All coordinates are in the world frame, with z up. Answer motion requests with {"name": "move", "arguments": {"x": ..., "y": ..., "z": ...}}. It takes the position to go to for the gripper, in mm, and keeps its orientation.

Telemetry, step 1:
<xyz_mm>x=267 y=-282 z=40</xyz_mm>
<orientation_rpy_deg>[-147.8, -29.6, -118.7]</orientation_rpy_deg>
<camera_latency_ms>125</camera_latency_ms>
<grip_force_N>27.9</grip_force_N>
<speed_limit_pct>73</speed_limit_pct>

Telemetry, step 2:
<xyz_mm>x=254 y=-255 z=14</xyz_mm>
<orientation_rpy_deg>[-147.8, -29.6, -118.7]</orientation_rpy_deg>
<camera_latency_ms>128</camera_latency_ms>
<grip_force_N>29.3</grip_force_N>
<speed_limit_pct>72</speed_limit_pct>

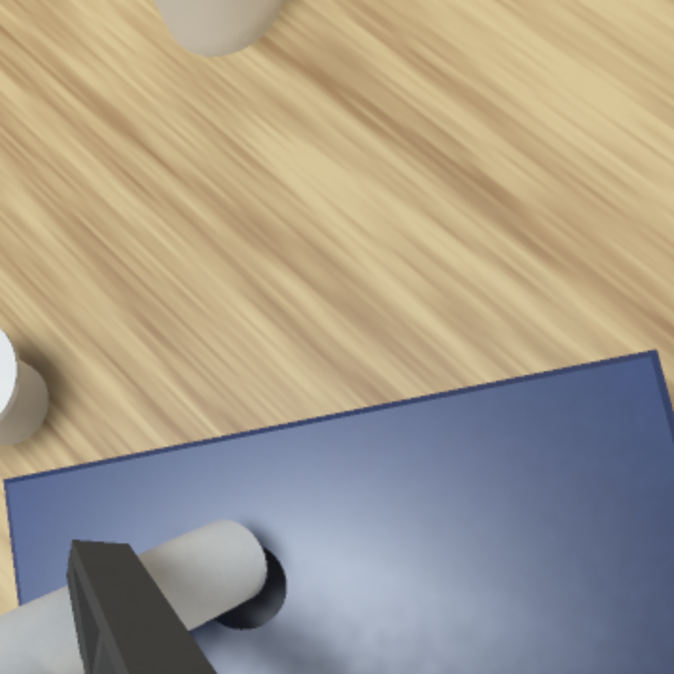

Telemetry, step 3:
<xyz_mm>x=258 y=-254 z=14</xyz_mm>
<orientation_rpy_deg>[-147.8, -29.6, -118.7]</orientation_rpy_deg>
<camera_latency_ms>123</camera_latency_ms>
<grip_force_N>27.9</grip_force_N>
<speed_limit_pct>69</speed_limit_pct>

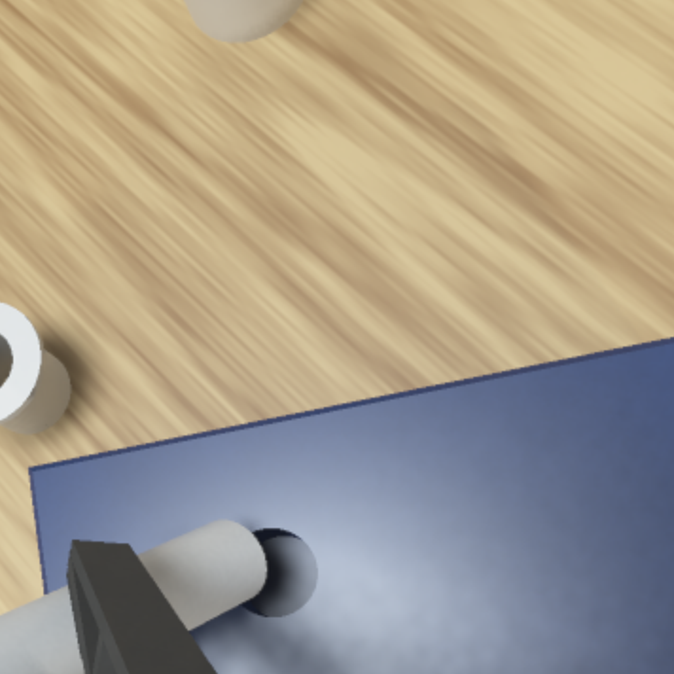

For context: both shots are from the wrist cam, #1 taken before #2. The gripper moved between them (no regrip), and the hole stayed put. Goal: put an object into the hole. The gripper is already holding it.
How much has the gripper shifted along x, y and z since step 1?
x=-9 y=28 z=-26

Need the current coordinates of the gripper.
x=258 y=-254 z=14

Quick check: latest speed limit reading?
69%
